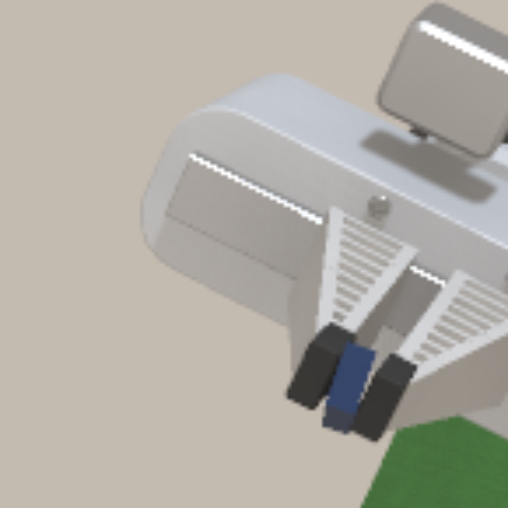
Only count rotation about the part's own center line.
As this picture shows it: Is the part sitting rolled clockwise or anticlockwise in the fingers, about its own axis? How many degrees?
8 degrees anticlockwise
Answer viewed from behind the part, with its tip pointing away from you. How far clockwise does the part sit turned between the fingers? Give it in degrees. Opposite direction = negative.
8
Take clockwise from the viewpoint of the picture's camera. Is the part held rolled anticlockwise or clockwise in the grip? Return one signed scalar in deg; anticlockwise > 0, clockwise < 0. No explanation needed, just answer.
8
